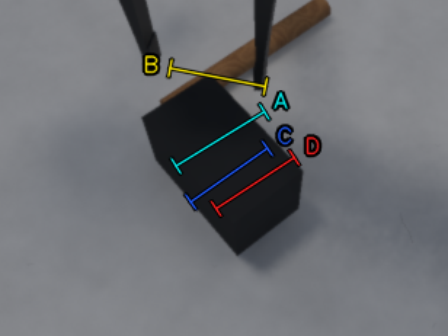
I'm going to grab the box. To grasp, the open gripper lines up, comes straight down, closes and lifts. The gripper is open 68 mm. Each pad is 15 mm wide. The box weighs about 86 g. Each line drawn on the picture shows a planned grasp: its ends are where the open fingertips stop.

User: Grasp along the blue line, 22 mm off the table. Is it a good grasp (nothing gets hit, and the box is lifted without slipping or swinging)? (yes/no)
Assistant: yes
